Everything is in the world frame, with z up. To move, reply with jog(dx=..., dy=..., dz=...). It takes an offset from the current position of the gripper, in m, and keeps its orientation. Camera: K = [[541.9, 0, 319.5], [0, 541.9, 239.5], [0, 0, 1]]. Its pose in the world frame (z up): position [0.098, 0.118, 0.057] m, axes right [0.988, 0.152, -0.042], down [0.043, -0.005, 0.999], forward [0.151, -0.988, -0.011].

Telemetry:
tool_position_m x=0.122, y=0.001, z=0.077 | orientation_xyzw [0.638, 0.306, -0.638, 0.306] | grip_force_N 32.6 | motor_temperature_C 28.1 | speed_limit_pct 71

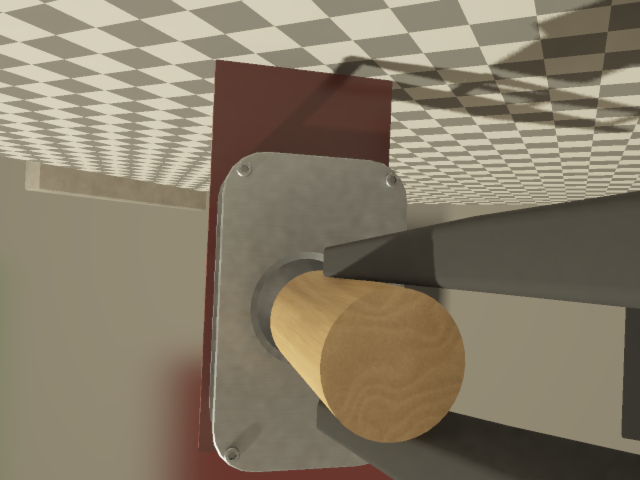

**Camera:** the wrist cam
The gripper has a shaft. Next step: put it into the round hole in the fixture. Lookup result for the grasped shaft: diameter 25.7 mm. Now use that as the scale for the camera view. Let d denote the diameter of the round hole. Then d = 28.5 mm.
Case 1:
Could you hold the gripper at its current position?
jog(dx=0.000, dy=0.000, dz=0.000)
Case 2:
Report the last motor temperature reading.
28.1 C
